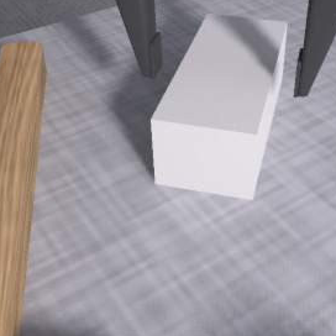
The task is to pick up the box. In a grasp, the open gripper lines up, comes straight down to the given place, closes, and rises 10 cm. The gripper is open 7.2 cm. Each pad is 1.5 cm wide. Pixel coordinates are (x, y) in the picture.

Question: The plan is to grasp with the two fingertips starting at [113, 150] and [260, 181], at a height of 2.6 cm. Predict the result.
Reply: The fingers miss it, and close on air.
